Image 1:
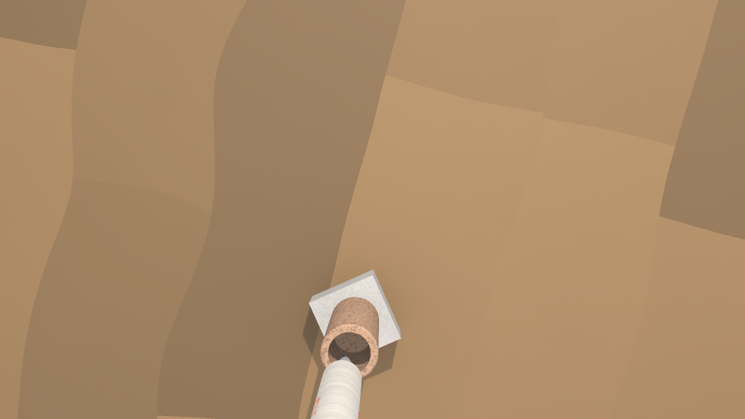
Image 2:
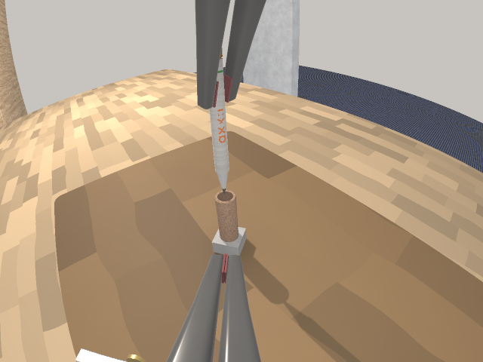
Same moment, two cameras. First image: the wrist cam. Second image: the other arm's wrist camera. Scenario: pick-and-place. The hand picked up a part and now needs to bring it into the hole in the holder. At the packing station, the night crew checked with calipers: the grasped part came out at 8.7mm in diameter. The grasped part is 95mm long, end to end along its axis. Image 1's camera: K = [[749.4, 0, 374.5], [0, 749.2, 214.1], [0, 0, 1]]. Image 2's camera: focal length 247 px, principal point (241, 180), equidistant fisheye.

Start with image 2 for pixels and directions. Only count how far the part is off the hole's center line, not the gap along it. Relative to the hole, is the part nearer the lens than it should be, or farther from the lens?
Nearer

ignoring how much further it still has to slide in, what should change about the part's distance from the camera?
make it farther
